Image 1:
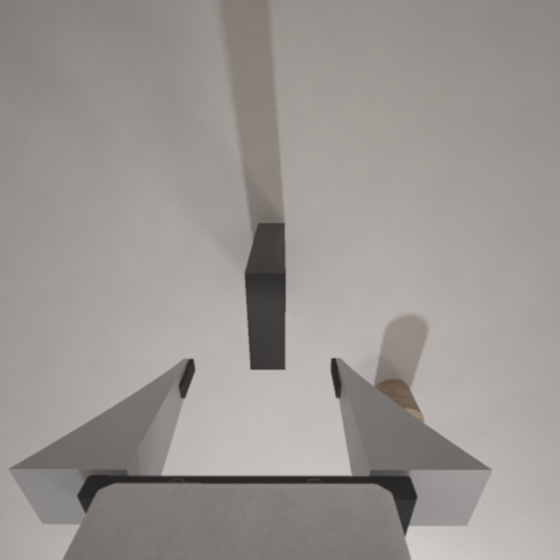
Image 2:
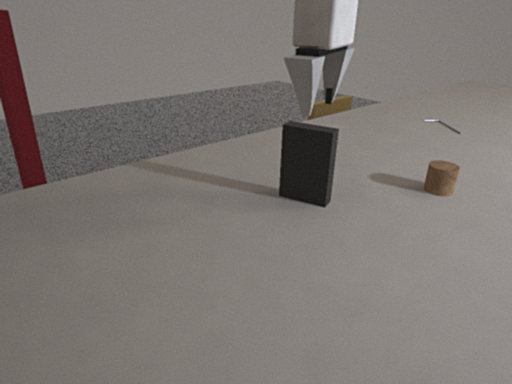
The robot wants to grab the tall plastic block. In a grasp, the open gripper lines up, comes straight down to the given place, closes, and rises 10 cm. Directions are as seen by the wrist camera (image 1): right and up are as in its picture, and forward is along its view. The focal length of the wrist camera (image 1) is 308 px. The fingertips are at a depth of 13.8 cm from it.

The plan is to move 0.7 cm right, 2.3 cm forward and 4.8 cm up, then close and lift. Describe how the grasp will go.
It's held firmly, and lifts cleanly.

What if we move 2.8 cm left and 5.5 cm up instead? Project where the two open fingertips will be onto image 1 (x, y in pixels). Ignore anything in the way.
(132, 242) and (267, 241)

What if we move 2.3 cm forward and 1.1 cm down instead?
(207, 371) and (323, 371)

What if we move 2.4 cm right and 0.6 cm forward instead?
(250, 360) and (380, 360)

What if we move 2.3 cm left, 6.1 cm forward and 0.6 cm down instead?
(185, 348) and (279, 347)

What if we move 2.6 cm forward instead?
(208, 350) and (322, 350)

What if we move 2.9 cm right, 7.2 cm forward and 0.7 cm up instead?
(265, 324) and (355, 324)

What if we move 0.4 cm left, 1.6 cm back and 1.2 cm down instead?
(173, 403) and (326, 403)

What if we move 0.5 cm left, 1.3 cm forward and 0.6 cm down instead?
(192, 369) and (316, 369)
